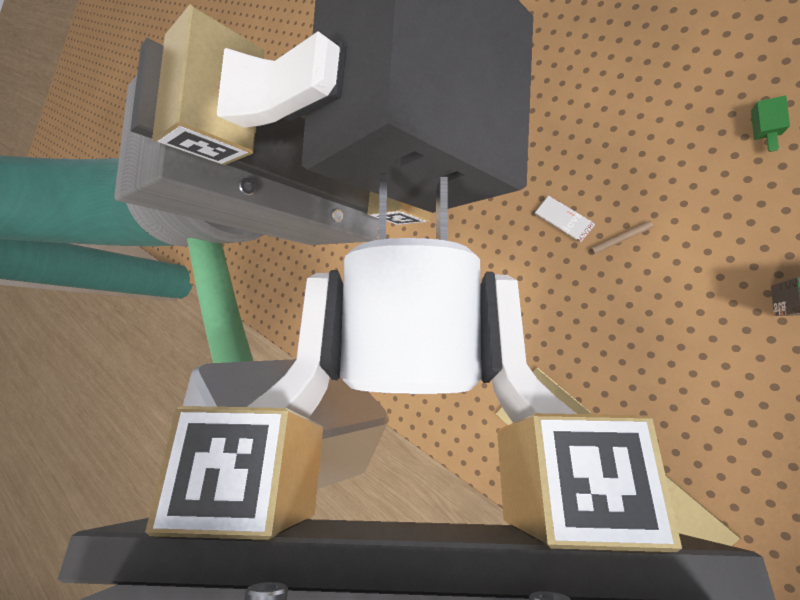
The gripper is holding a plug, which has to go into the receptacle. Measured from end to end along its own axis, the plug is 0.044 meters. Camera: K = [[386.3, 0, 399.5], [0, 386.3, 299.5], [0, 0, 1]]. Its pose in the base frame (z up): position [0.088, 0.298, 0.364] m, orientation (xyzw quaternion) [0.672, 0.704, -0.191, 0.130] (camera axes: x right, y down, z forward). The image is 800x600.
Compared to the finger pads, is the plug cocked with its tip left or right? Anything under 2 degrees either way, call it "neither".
neither

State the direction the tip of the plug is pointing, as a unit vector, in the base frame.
[-1.00, -0.07, -0.03]

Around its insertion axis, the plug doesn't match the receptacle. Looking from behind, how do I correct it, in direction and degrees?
Clockwise by 37.6°

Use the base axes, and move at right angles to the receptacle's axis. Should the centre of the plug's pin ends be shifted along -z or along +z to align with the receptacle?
-z

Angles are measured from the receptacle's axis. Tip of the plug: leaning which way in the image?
Left

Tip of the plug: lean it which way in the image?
Right

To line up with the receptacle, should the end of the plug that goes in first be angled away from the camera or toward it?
toward

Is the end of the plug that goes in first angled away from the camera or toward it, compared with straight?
away

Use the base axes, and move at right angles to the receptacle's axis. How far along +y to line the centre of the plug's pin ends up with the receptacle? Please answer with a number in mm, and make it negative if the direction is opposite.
3.0
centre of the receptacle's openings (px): [428, 168]
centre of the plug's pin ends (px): [412, 180]
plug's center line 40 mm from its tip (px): [410, 367]
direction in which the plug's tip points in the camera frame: [0.02, -0.99, 0.13]
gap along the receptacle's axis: 2.8 mm
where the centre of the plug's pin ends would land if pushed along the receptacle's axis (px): [413, 167]
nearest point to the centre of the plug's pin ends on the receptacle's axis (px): [428, 181]
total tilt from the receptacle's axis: 4.2 degrees
